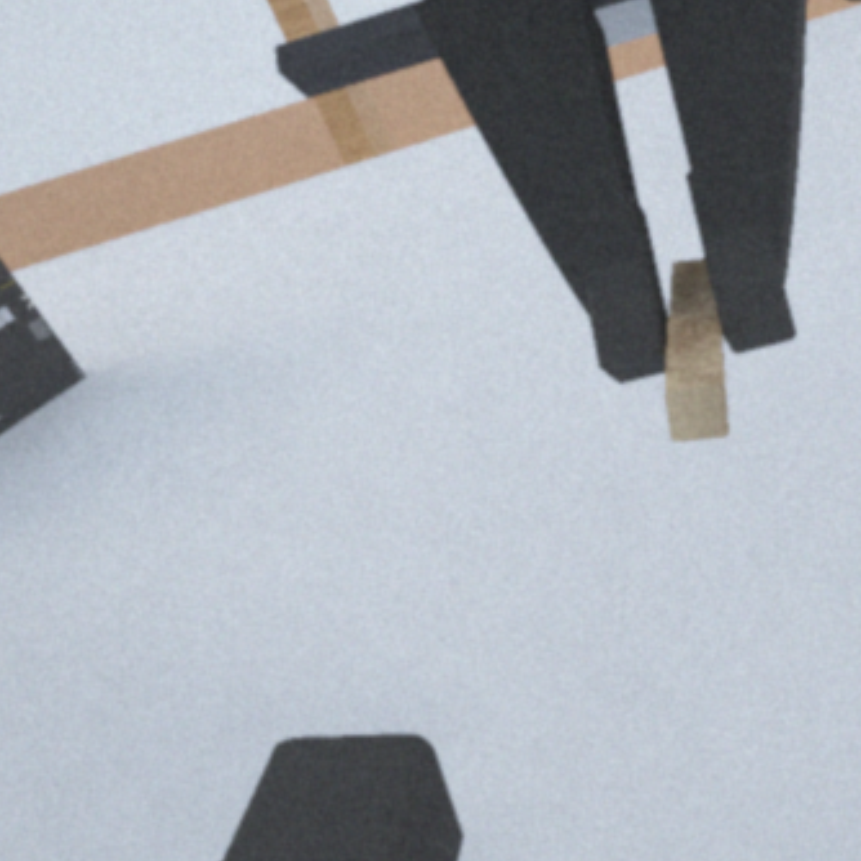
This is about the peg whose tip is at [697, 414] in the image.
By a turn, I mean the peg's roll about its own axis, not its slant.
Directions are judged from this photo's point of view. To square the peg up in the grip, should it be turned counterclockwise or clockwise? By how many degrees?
counterclockwise, 9°
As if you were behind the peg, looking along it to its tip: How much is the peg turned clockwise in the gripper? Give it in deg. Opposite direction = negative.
-9
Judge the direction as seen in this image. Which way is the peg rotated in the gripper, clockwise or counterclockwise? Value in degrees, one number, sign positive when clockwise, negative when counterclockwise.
9
